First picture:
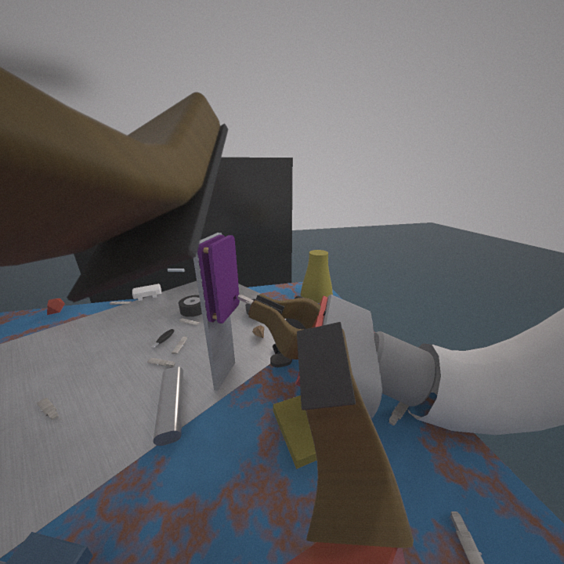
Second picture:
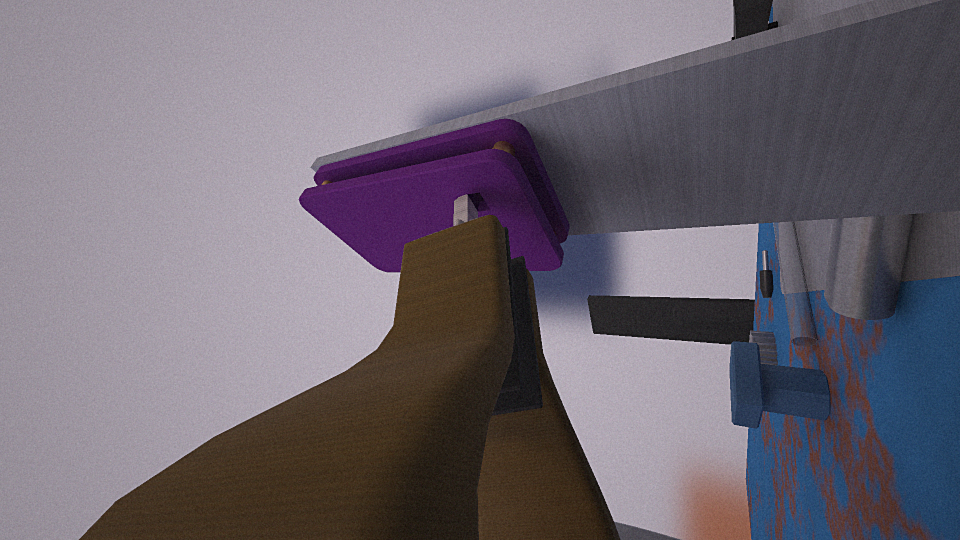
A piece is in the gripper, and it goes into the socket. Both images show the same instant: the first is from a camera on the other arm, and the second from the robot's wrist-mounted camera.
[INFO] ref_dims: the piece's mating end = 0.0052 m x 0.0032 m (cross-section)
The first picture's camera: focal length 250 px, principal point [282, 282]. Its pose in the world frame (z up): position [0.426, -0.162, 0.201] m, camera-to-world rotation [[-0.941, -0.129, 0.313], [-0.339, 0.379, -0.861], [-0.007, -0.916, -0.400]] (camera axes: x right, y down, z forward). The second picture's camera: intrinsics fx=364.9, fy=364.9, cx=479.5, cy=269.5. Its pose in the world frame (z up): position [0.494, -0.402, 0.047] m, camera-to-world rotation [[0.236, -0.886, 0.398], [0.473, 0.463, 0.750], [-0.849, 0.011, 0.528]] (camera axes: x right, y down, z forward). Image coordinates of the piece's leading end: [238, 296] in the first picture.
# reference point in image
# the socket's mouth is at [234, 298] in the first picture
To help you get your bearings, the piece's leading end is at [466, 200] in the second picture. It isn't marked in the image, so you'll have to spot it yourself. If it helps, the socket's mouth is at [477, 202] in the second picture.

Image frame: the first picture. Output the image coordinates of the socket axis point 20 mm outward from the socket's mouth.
[254, 300]
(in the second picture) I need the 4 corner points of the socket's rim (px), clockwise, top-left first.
[464, 194], [479, 192], [490, 210], [476, 211]
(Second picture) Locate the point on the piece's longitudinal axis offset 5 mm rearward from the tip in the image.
[466, 216]
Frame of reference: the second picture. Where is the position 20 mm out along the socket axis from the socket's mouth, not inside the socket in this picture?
[450, 276]
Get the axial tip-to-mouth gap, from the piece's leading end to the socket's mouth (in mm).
2.4
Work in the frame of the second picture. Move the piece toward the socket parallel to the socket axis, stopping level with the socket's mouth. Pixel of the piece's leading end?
[469, 192]
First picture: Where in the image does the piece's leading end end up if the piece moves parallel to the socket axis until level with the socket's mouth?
[236, 296]
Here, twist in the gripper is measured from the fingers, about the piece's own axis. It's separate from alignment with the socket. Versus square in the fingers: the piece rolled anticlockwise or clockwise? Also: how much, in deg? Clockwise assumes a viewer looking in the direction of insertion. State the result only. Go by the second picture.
0.0°
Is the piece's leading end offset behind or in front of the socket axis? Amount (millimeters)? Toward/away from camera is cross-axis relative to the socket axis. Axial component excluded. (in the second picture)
2.1 mm in front
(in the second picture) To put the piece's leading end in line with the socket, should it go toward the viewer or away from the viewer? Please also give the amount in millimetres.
2.1 mm away
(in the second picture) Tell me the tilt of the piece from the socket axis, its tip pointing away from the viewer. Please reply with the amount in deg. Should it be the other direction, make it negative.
12.8
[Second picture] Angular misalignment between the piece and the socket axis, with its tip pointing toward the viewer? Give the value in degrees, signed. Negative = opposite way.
-12.8
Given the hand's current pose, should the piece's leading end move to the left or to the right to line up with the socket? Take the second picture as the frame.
Right
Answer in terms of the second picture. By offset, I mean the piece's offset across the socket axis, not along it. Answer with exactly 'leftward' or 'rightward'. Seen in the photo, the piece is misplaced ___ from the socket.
leftward
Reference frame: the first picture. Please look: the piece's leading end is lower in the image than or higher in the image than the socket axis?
Higher
